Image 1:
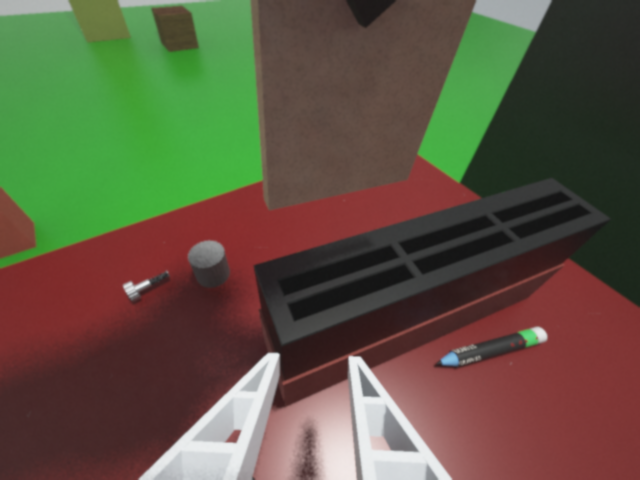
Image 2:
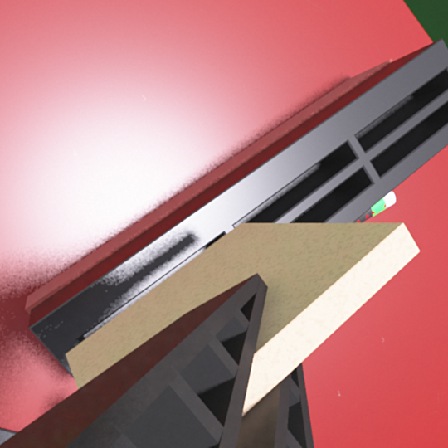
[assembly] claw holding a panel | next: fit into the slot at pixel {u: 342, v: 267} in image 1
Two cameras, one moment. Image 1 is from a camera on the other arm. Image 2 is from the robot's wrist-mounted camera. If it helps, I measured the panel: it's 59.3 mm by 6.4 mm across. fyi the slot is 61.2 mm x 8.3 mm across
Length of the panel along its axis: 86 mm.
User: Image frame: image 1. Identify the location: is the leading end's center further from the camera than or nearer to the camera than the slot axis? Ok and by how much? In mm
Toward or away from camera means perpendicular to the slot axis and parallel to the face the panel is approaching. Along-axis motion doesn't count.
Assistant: 5.3 mm further

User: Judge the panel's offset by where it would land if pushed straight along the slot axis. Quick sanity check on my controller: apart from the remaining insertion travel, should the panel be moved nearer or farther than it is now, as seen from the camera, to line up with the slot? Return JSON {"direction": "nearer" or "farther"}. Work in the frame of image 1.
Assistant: {"direction": "nearer"}

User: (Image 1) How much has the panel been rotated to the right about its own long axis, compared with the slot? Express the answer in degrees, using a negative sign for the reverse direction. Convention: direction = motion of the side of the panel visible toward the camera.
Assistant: 0

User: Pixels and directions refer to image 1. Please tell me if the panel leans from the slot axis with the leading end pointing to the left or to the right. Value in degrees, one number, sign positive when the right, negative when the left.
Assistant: -2

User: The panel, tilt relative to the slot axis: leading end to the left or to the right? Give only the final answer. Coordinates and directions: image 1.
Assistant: left

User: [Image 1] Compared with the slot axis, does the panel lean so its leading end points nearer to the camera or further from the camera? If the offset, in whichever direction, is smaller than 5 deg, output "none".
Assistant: none

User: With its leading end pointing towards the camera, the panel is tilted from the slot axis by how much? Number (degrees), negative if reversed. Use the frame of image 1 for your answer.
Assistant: 0
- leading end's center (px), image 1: x=340, y=189
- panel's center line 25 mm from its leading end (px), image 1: x=350, y=129
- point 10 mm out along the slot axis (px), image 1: x=344, y=254
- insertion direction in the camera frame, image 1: [-0.06, 0.66, 0.75]
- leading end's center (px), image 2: x=166, y=292
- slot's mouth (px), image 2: x=162, y=292
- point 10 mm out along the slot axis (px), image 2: x=167, y=295
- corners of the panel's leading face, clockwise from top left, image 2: x=65, y=354, x=240, y=223, x=252, y=239, x=81, y=371
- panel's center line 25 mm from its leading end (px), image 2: x=189, y=302
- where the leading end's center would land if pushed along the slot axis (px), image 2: x=143, y=279
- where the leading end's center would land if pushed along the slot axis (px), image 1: x=330, y=257
